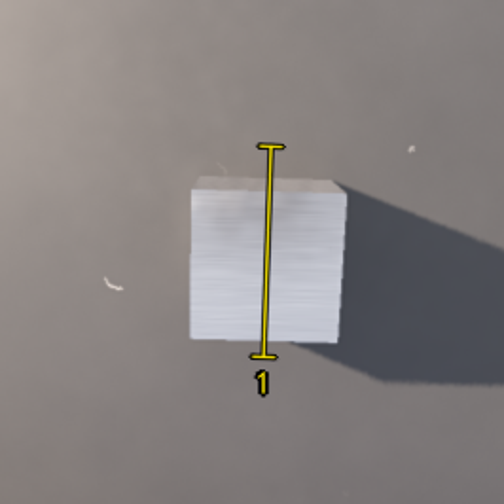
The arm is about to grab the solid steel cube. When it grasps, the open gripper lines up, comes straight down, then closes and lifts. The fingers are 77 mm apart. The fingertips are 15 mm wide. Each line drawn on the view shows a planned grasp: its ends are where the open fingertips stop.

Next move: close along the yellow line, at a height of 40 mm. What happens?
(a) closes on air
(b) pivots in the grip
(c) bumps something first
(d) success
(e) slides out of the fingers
d
